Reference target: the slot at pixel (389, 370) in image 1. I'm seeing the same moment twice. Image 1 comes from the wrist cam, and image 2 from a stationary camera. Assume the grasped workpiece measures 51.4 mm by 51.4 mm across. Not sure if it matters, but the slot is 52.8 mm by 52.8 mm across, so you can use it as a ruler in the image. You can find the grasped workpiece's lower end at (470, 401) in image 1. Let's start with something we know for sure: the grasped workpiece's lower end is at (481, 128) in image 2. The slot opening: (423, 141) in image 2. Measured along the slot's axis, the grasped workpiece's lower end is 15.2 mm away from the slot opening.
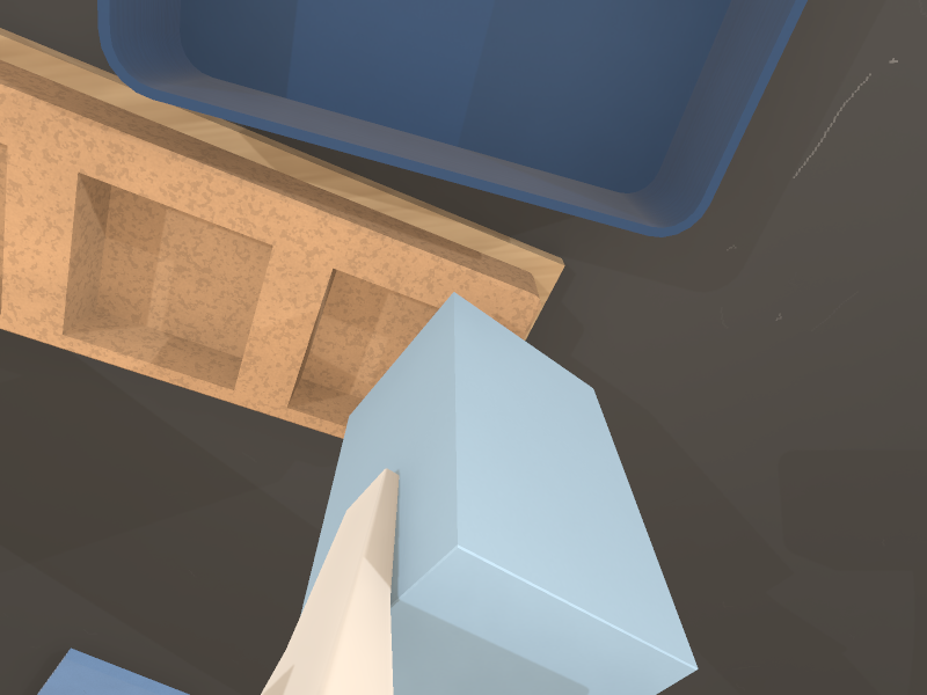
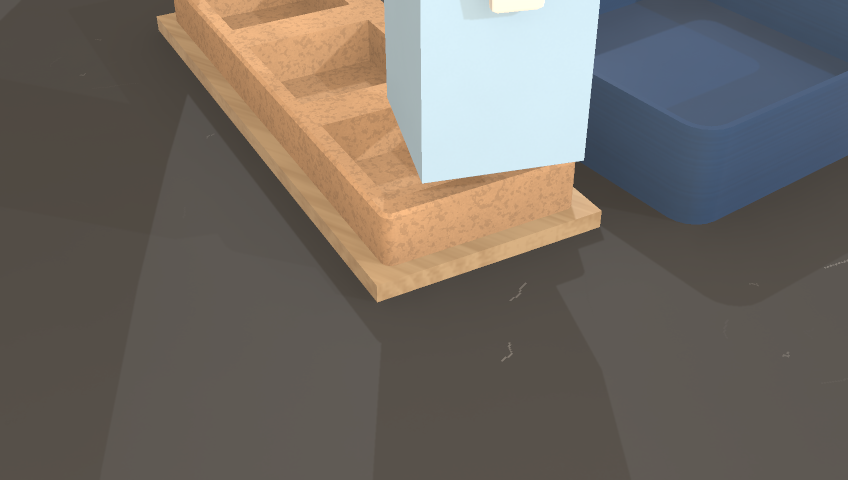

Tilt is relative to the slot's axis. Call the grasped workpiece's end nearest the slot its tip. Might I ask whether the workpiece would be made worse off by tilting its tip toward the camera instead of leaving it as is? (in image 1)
Yes
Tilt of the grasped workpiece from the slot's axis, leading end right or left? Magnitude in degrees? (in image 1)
1.4° left
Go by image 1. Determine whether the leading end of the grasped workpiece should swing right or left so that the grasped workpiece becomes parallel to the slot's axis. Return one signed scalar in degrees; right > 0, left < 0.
1.4
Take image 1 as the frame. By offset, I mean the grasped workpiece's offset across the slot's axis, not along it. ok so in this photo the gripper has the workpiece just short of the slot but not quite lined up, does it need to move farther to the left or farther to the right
farther to the left
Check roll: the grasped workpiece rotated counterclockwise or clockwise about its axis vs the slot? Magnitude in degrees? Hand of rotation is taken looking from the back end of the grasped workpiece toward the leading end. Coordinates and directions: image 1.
15.2° clockwise
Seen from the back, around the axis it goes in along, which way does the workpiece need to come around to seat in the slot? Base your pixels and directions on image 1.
Counterclockwise
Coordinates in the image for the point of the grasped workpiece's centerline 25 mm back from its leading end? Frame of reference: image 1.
(473, 459)
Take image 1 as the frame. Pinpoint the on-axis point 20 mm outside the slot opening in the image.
(381, 406)
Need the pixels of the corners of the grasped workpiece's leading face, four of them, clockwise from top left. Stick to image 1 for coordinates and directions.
(453, 291), (593, 388), (483, 491), (349, 415)
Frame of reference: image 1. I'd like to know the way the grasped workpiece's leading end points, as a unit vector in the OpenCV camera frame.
[-0.02, -0.51, 0.86]
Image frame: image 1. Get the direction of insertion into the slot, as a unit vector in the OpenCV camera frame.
[0.00, -0.48, 0.88]
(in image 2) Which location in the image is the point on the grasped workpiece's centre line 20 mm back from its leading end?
(483, 73)
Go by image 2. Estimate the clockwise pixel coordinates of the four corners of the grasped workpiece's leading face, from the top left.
(387, 98), (533, 79), (583, 161), (422, 184)
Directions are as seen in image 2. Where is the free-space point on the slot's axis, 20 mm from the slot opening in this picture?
(423, 89)
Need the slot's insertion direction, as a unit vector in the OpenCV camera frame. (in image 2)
[0.00, 0.81, 0.59]
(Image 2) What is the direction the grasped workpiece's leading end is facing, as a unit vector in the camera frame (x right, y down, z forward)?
[0.00, 0.78, 0.62]
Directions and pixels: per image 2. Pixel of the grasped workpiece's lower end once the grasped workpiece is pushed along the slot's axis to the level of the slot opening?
(480, 168)
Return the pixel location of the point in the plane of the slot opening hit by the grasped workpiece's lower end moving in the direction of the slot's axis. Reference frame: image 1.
(469, 375)
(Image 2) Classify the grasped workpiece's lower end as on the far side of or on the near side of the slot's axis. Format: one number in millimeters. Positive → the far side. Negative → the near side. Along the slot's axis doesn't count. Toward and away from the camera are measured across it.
-17
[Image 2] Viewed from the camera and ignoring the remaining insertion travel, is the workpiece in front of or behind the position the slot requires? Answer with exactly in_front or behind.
in_front
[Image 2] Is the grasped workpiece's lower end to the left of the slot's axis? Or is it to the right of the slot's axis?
Right
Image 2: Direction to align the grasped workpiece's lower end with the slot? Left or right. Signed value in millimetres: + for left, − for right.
19
